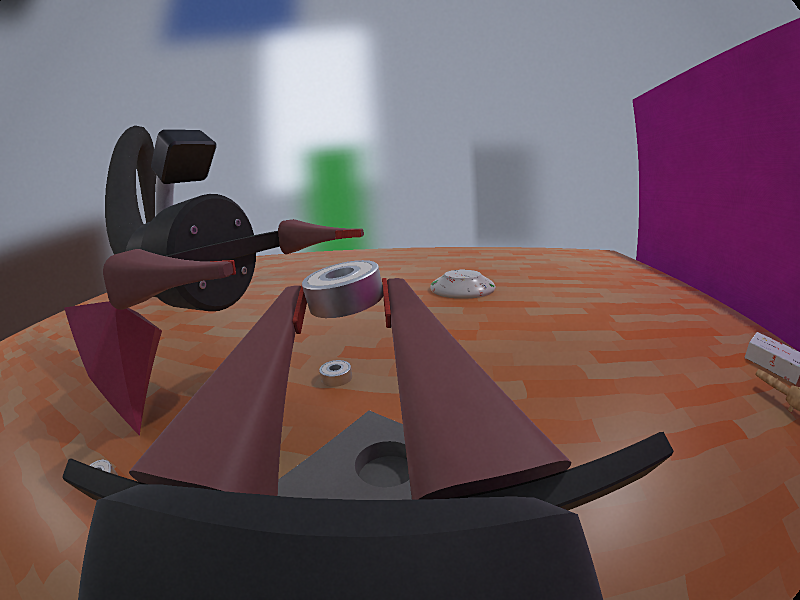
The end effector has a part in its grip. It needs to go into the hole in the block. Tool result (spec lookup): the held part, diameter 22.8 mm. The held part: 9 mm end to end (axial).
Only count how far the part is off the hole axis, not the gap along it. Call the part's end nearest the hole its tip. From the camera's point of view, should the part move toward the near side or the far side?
Toward the near side.
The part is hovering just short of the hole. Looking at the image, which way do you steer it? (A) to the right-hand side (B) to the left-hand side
A
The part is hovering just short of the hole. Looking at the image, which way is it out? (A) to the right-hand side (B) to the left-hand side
B
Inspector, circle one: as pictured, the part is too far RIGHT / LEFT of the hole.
Left
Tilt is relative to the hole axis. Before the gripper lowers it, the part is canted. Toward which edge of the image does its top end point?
Left
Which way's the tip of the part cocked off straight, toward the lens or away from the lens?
Away
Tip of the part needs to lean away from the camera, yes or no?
No
